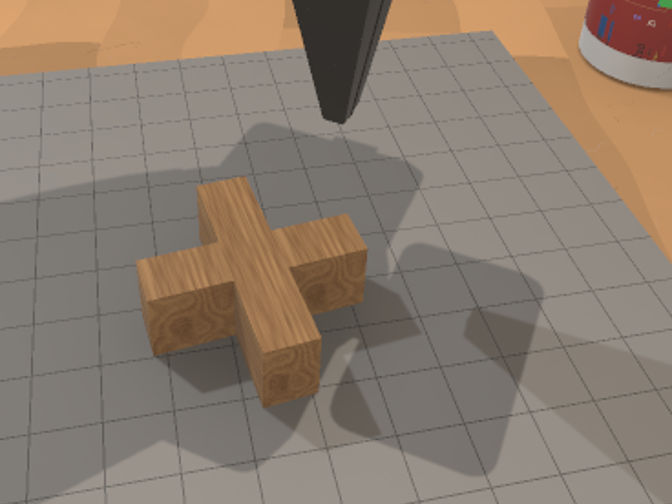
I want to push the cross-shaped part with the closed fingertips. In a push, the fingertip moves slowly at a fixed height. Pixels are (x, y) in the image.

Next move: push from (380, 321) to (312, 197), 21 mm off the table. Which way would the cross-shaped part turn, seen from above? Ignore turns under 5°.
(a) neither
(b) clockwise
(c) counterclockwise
c
